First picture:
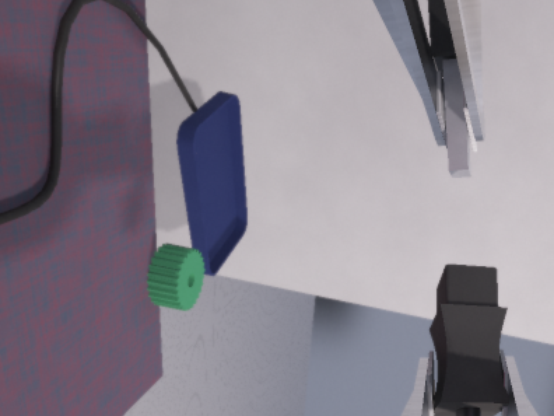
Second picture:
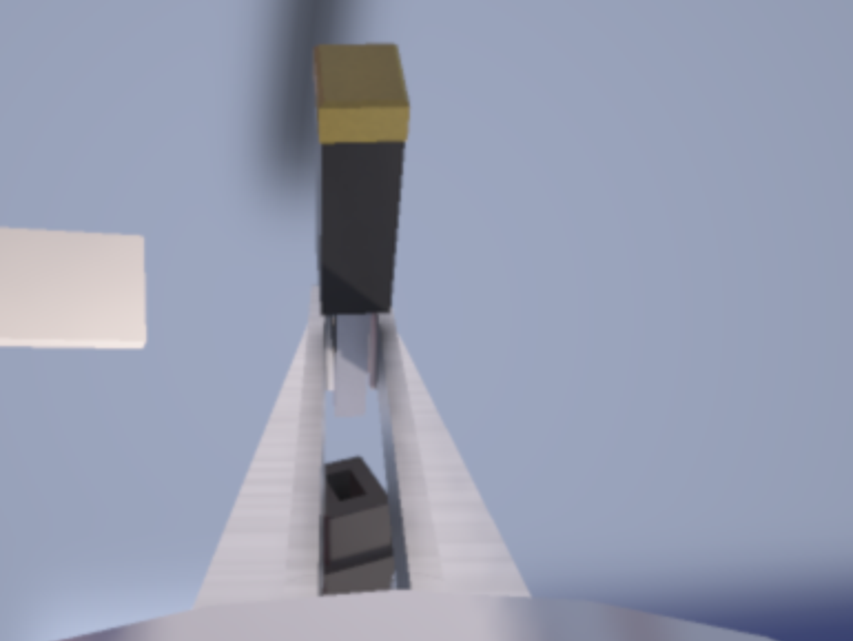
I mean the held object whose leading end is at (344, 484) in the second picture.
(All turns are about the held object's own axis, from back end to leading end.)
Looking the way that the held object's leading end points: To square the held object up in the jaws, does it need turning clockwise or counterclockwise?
counterclockwise
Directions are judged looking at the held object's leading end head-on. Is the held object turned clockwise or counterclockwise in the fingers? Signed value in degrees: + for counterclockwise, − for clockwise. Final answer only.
+11
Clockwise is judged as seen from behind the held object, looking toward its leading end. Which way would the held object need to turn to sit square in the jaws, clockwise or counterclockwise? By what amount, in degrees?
counterclockwise, 11 degrees
